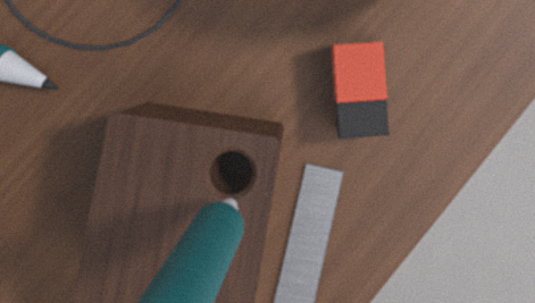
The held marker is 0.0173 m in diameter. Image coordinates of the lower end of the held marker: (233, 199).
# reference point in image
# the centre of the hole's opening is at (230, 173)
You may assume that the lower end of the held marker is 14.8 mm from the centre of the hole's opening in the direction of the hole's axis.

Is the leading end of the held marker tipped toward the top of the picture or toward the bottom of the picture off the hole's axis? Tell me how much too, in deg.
Up, 5.4°
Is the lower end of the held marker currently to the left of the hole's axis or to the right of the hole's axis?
Right
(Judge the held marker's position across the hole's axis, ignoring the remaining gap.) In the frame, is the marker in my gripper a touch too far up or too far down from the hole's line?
down
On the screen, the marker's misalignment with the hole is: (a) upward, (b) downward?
(b) downward
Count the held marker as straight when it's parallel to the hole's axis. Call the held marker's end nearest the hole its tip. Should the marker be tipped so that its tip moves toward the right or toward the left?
Its tip should move toward the left.
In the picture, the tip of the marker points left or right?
right
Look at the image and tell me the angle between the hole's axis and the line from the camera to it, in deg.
12.7°
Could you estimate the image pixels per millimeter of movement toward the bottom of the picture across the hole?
2.5
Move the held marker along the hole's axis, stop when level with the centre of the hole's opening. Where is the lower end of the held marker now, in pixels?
(237, 190)
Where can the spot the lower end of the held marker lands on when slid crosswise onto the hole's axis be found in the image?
(225, 181)
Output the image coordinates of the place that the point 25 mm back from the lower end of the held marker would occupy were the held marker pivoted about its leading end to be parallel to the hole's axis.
(224, 216)
